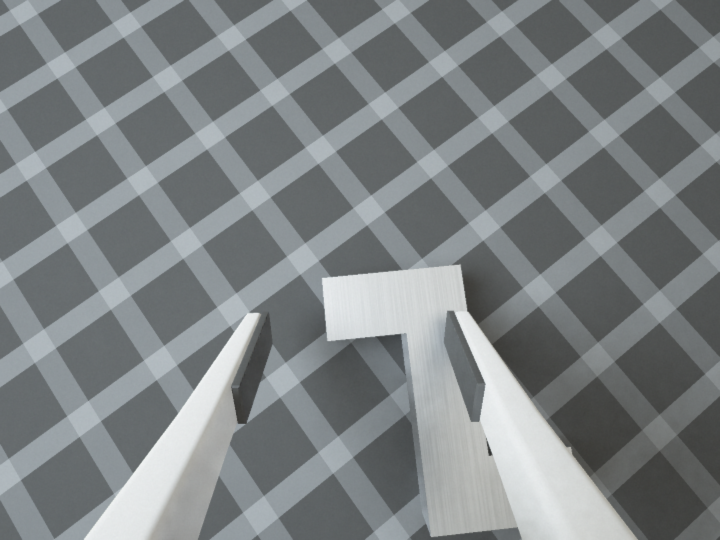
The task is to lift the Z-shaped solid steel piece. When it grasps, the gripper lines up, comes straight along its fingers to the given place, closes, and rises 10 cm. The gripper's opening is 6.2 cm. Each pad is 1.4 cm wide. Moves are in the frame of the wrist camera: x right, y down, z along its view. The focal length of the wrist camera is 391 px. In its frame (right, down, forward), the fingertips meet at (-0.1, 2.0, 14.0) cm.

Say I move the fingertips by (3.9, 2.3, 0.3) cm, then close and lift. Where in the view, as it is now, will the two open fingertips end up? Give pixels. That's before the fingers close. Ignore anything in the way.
(379, 390) and (550, 389)

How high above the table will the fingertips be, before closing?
2.0 cm

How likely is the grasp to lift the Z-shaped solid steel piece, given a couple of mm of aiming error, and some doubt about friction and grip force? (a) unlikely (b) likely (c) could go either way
b

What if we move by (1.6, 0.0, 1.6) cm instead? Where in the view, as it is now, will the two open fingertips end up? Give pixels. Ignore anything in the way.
(319, 321) and (475, 320)

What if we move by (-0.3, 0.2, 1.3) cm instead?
(271, 328) and (430, 327)

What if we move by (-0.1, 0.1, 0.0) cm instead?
(268, 331) and (442, 330)

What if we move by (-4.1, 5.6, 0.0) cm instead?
(155, 485) and (329, 484)
